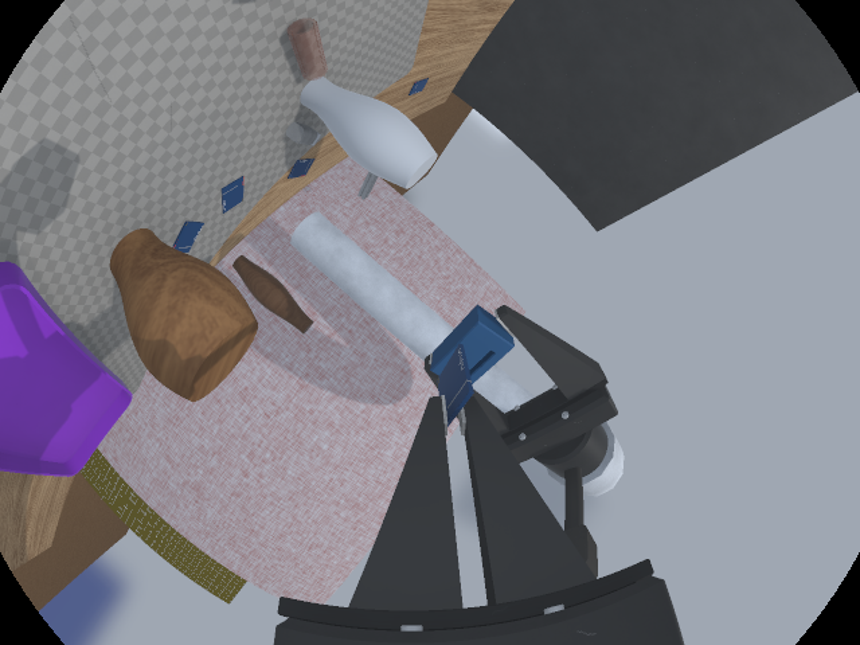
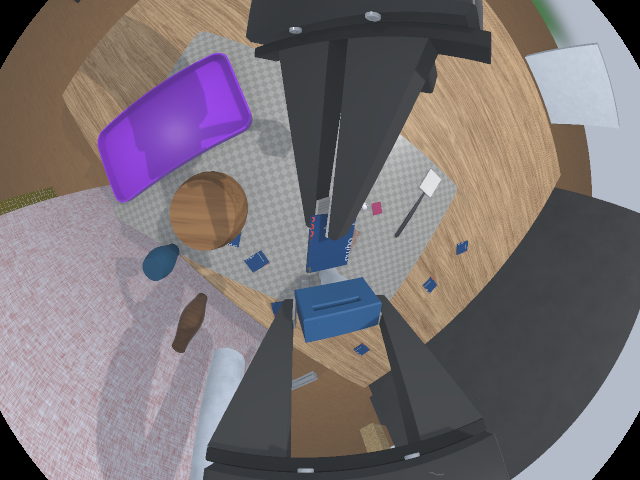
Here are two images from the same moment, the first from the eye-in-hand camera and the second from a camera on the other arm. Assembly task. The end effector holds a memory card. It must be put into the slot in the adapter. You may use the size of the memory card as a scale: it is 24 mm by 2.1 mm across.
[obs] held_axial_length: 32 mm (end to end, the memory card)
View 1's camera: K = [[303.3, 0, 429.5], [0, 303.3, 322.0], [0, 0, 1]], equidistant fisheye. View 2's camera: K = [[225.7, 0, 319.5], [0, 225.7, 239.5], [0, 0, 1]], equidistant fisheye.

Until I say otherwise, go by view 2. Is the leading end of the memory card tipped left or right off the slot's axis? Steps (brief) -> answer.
Leading end at (327, 268)
10 mm back along its center line: (329, 252)
If it were straight, that would be at (326, 251)
The difference has a component of 2.4 px right
At about 1.95 px/mm, that's 2.4 / 1.95 = 1.2 mm
Its rear end leans asin(1.2 / 10) = 7° that way, so its leading end points left
Final answer: left

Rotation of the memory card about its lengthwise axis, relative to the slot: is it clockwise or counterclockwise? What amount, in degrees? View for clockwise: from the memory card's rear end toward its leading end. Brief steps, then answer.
Across its leading end, its midline runs from (306, 272) to (345, 263)
Matched to the slot, that would run from (305, 270) to (347, 266)
So it's rolled about 10° counterclockwise
Final answer: 10° counterclockwise

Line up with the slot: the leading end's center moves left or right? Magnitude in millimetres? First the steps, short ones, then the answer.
Leading end at (327, 268), slot at (337, 303)
Gap along the axis ≈ 10.0 mm
Pushed straight in, it lands at (327, 282)
Its miss has a component of 10.2 px left
Scale that way ≈ 1.89 px/mm
Offset = 10.2 / 1.89 = 5.4 mm
Final answer: 5.4 mm right

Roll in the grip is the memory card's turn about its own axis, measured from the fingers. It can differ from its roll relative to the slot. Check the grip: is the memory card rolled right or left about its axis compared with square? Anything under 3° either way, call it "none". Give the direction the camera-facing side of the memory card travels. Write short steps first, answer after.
Across its leading end, its midline runs from (306, 272) to (345, 263)
Square in the fingers, that would run from (312, 278) to (339, 259)
So it's rolled about 25° left
Final answer: left

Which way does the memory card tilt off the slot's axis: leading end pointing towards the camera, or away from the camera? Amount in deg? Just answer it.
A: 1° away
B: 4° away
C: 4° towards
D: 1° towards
B

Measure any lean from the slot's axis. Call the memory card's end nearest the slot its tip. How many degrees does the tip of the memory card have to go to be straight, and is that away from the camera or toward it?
4°, toward the camera

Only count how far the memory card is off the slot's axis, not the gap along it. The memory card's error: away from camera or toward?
Away from the camera.

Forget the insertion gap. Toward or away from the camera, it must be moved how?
Toward the camera

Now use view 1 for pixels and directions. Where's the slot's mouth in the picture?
(477, 366)

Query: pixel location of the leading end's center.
(449, 362)

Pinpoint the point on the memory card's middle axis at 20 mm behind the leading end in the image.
(454, 391)

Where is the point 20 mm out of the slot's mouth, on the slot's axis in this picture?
(478, 393)

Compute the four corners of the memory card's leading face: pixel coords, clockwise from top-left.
(459, 343), (463, 344), (441, 380), (437, 379)

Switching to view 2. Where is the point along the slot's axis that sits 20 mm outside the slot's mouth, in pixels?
(338, 270)

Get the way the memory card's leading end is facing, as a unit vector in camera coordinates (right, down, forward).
[-0.10, 0.85, 0.51]

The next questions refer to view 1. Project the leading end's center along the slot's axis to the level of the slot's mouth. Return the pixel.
(450, 349)

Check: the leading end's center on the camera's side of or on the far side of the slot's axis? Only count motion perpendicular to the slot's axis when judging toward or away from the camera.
camera's side

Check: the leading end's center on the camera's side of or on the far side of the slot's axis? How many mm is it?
11.1 mm to the camera's side
